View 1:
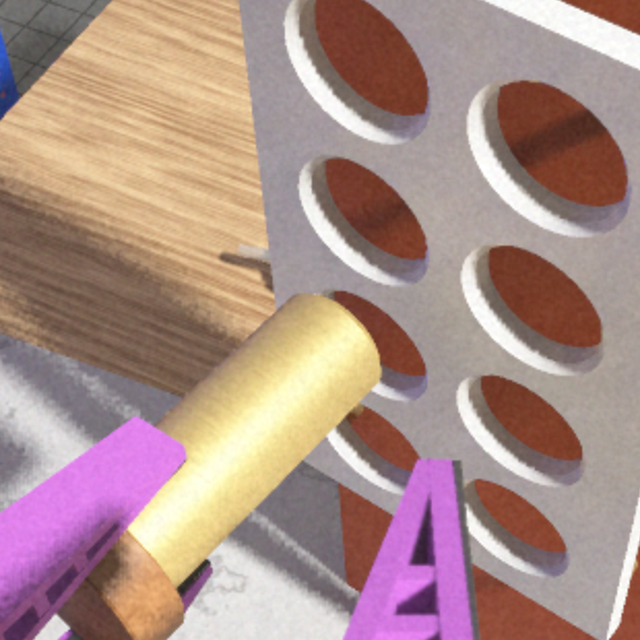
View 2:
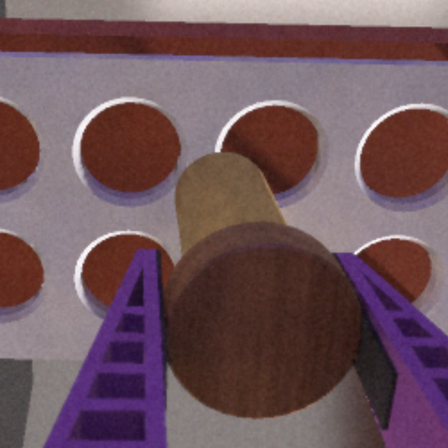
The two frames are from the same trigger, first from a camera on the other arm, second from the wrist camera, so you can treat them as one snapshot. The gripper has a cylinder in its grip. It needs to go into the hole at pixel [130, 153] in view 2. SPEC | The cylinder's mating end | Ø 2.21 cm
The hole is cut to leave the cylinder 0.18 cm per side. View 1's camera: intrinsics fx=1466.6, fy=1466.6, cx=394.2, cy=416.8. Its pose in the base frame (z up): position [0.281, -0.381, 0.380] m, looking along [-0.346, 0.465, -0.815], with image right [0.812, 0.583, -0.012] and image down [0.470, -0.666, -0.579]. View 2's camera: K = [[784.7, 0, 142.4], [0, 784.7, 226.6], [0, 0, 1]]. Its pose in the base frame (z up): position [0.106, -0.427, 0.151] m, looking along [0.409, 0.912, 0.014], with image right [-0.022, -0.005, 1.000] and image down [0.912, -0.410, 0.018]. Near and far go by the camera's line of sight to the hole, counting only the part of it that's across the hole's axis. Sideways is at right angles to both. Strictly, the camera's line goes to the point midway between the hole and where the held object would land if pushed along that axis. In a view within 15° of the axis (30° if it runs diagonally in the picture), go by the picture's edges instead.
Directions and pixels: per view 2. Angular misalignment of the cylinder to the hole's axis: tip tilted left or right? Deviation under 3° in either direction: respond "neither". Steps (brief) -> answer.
Tip at (220, 194)
50 mm back along its center line: (248, 287)
If it were straight, that would be at (247, 297)
The difference has a component of 2.2 px right
At about 5.6 px/mm, that's 2.2 / 5.6 = 0.4 mm
Its tail end leans asin(0.4 / 50) = 0° that way
Final answer: neither
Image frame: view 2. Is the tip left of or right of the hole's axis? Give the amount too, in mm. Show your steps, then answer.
Tip at (220, 194), hole at (130, 153)
Gap along the axis ≈ 14.4 mm
Pushed straight in, it lands at (215, 173)
Its miss has a component of 82.0 px right
Scale that way ≈ 3.95 px/mm
Offset = 82.0 / 3.95 = 20.8 mm
Final answer: 20.8 mm right
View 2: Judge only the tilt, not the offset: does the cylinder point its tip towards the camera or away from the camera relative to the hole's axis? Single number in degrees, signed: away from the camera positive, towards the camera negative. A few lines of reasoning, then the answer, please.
If it were straight, the cylinder would be seen about 23° from end-on
It's seen about 20° from end-on
Its tail end leans 23 - 20 = 3° towards the camera, so its tip points away from the camera
Final answer: 3
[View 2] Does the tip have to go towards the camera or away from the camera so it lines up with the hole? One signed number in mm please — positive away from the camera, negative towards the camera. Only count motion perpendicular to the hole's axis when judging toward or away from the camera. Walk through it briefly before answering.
View 2: tip at (220, 194), hole at (130, 153)
View 1: tip at (339, 335), hole at (368, 346)
Let g be the gap along the axis, d the offset away from view 2's camera, and s the offset to the right in view 2
s ≈ 20.8 mm
In view 2 it looks 9.0 mm out along the axis: 0.32 g + 0.93 d - 0.15 s = 9.0
In view 1 it looks 2.1 mm out along the axis: 0.87 g - 0.28 d - 0.4 s = 2.1
Solving: g = 14.6 mm, d = 8.0 mm
Final answer: -8.0
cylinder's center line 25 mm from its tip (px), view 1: (247, 425)
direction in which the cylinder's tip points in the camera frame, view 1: [0.62, -0.64, 0.45]
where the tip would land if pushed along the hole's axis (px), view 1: (386, 285)
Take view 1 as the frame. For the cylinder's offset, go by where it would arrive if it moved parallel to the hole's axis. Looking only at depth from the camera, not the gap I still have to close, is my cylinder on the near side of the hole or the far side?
It's on the near side.
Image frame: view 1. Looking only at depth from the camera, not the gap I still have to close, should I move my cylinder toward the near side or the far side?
Toward the far side.
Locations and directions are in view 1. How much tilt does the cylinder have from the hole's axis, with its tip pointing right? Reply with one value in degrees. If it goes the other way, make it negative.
2
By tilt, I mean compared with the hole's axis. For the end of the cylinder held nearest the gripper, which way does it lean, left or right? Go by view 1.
left
